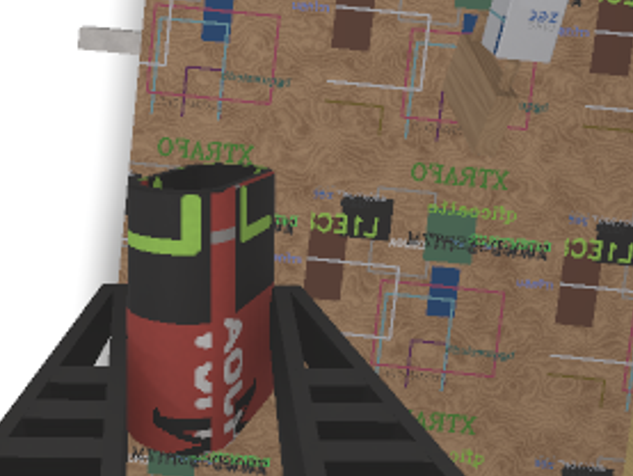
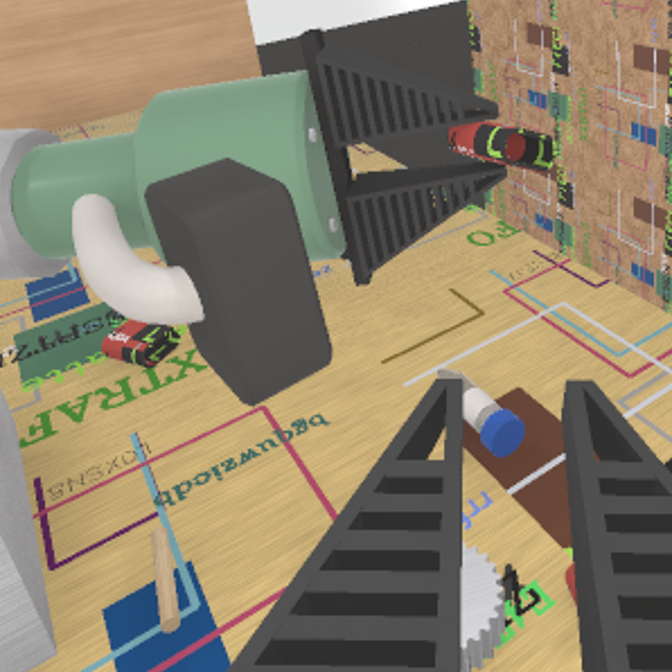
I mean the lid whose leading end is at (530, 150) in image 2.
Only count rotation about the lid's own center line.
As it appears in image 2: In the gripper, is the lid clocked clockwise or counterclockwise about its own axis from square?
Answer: clockwise
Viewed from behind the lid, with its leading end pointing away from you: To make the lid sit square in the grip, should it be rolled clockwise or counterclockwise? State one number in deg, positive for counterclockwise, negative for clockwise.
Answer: -27.2
